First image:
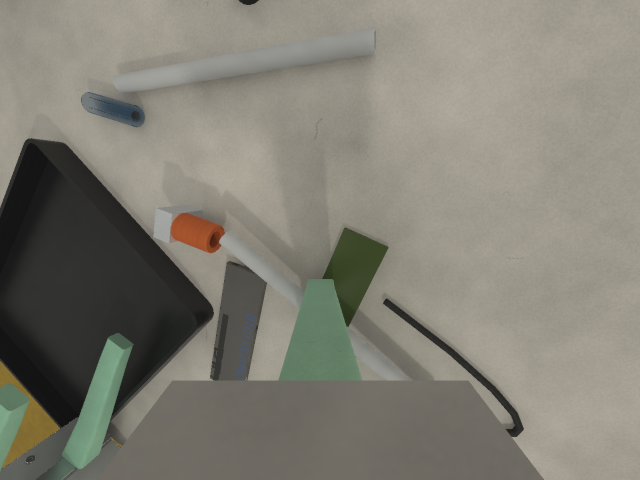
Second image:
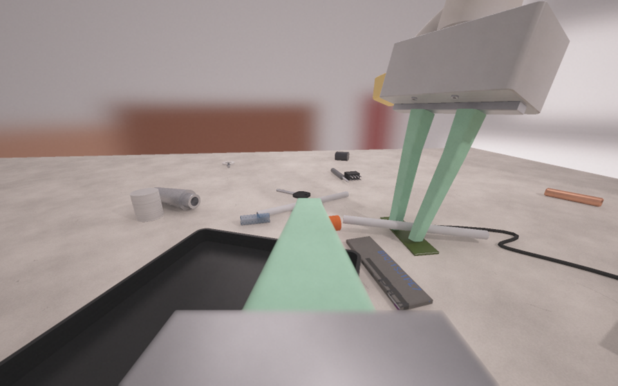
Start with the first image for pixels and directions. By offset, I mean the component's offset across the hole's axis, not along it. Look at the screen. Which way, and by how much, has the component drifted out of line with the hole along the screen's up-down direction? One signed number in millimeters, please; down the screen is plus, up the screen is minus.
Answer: -2.7 mm
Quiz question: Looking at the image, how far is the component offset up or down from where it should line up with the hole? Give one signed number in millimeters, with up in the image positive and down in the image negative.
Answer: +2.7 mm
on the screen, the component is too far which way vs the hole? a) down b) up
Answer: b
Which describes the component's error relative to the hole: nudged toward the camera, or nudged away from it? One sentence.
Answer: It's nudged toward the camera.
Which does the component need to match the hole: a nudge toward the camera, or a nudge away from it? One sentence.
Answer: It needs a nudge away from the camera.
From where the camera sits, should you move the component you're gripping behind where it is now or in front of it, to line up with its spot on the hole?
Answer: Behind
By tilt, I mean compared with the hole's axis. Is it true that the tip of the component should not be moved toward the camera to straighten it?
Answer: Yes
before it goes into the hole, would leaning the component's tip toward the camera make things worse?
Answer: yes
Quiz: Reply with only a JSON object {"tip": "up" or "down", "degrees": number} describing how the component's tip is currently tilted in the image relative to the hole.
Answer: {"tip": "up", "degrees": 19}
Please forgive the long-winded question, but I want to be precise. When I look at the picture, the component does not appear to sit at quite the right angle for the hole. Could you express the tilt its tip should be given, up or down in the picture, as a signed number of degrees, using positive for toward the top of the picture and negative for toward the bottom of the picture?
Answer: -19°
